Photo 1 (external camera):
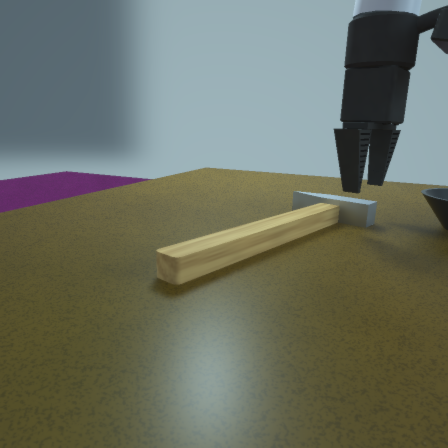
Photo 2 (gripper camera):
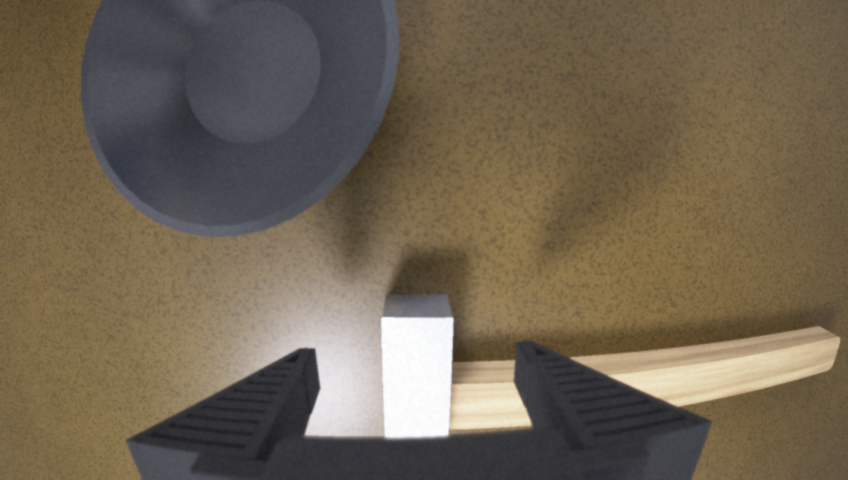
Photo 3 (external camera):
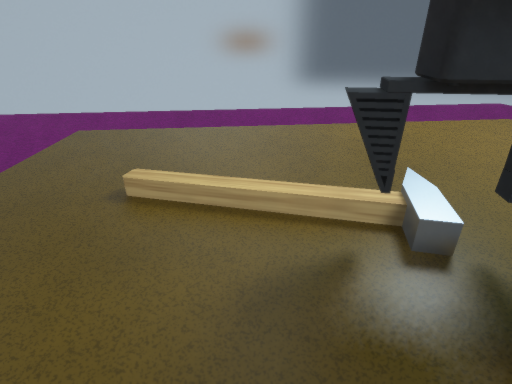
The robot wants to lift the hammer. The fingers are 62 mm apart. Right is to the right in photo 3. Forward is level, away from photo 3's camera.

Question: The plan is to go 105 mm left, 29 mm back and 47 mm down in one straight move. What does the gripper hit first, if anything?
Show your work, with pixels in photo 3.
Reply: Path of the gripper's tip: (442, 192) to (267, 287)
Height above the table: 37 mm to -10 mm
After 34 mm, a finger hits the hammer at (449, 221).
Answer: The hammer
